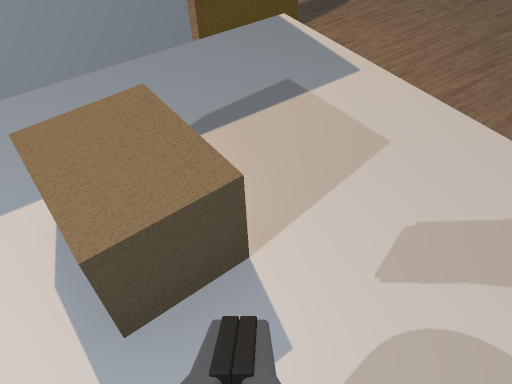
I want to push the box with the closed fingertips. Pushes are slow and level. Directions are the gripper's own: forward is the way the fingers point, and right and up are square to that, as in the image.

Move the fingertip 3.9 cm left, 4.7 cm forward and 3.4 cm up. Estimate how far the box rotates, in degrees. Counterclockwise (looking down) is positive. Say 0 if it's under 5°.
0

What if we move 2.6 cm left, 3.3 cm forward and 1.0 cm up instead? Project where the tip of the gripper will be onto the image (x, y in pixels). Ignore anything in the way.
[182, 278]
